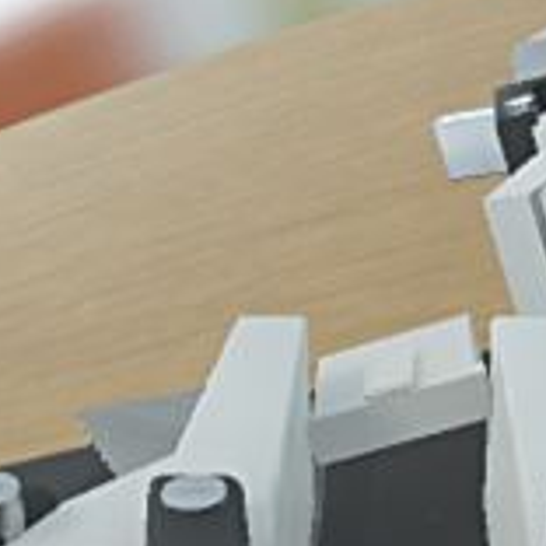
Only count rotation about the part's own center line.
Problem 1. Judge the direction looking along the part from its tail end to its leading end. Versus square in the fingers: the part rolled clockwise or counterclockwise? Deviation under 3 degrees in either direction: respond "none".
counterclockwise
